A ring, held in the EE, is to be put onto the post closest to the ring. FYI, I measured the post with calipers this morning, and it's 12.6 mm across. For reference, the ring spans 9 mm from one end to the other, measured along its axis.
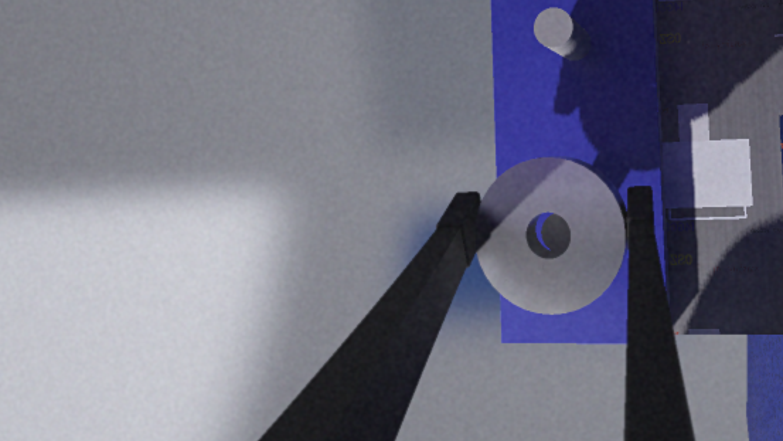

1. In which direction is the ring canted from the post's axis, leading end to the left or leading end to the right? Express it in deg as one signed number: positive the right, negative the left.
1

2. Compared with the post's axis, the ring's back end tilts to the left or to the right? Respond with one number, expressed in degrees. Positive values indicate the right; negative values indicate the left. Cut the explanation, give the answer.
-1

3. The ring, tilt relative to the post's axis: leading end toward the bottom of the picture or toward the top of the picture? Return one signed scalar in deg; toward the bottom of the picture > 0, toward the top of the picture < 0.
-1

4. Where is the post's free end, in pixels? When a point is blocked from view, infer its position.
(560, 232)

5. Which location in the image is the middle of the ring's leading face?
(557, 229)

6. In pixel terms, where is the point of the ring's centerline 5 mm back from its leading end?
(552, 232)

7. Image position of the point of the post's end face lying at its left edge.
(541, 232)

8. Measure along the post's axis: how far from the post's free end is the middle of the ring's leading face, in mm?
2.2 mm

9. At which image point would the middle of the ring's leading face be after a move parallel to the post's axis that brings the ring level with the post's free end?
(559, 228)

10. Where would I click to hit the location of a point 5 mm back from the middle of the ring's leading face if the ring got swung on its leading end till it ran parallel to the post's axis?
(552, 232)
